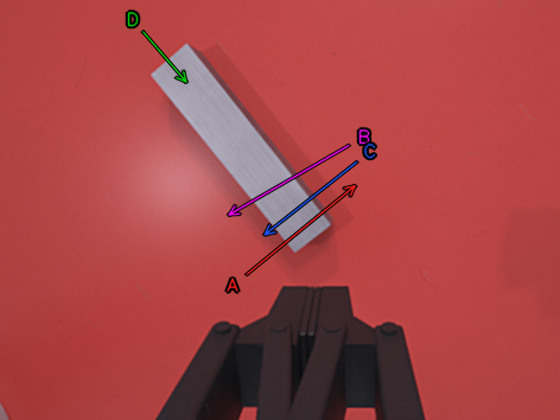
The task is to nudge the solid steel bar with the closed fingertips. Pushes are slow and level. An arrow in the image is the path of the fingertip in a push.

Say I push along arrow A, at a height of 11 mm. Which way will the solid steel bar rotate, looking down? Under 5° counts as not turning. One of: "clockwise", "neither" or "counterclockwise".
counterclockwise

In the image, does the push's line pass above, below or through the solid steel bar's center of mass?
Below it

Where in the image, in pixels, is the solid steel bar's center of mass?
(247, 151)
